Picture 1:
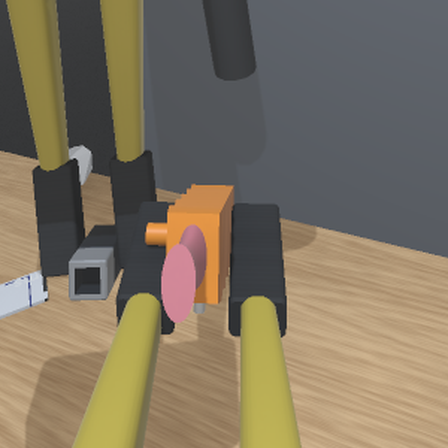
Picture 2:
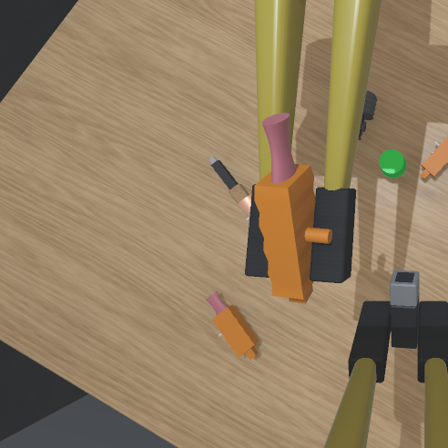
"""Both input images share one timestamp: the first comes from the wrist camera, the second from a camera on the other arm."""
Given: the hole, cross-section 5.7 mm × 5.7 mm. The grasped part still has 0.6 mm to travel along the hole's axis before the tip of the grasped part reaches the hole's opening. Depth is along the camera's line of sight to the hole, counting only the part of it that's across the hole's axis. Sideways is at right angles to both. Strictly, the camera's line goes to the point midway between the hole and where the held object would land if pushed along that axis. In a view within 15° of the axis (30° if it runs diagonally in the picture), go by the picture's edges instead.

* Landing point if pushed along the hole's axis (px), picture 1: (214, 214)
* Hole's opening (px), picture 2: (404, 277)
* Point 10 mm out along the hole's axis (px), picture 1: (75, 302)

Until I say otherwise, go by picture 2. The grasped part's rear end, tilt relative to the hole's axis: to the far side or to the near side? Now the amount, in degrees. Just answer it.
9.4° to the near side

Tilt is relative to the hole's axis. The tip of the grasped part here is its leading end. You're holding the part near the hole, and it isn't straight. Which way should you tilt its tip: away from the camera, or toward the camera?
toward
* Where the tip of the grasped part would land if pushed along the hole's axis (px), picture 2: (301, 298)
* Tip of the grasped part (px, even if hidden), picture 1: (214, 215)

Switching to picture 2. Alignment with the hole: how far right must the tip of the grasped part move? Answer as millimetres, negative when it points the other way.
31.2

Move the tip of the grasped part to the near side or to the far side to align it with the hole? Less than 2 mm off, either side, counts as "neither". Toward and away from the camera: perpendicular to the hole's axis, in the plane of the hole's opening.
Far side

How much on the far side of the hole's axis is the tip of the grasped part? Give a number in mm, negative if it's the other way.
-4.6

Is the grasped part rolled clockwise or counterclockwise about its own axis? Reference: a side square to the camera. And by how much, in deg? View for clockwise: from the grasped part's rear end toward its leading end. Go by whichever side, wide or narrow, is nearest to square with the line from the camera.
29.9° clockwise
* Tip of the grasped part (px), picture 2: (301, 296)
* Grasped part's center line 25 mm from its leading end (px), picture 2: (291, 224)
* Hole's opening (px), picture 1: (87, 280)
